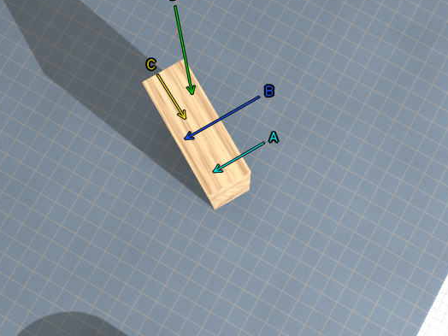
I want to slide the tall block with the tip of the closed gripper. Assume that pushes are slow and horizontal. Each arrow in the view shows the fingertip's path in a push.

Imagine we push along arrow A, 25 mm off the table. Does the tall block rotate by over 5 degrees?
Yes.
